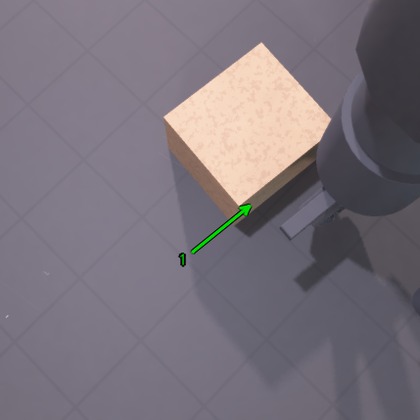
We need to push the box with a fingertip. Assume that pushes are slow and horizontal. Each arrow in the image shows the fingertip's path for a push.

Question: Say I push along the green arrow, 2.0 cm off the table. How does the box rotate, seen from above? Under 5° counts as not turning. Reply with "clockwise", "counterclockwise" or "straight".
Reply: counterclockwise
